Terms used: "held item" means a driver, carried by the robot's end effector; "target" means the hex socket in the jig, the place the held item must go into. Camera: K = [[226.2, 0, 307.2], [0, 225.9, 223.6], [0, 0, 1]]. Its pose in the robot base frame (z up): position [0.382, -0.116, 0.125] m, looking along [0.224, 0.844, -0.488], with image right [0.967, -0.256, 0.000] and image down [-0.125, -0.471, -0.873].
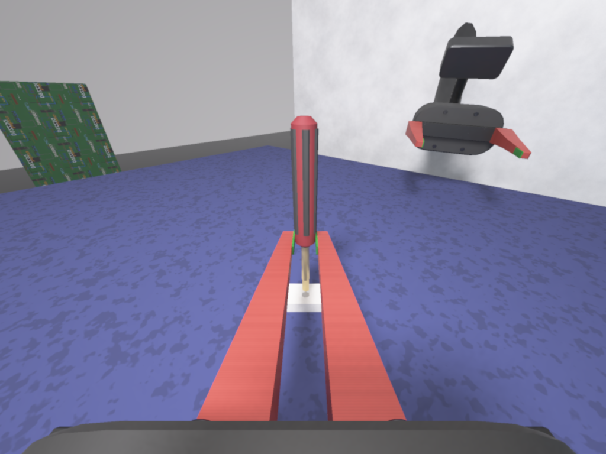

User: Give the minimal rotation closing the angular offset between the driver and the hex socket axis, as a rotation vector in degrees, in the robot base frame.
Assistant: [0, 0, 0]
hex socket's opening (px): x=305, y=294

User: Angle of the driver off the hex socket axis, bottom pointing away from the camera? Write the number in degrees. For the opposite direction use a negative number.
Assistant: 0
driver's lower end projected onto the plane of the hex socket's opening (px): x=305, y=293

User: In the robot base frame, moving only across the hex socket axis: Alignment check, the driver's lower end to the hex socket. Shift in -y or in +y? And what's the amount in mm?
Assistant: 0 mm

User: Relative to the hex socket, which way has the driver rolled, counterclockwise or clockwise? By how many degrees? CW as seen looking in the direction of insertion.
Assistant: Can't tell exactly from this view: somewhere between 22° clockwise and 22° counterclockwise. I'd look again from closer, or from another side.
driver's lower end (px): x=305, y=289
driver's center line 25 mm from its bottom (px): x=305, y=260

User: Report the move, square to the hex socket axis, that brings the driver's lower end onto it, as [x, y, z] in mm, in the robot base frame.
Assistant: [-0.1, -0.3, 0.0]
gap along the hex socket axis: 4 mm
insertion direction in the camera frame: [0.00, 0.87, 0.49]
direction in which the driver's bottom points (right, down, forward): [0.00, 0.87, 0.49]
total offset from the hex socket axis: 0 mm
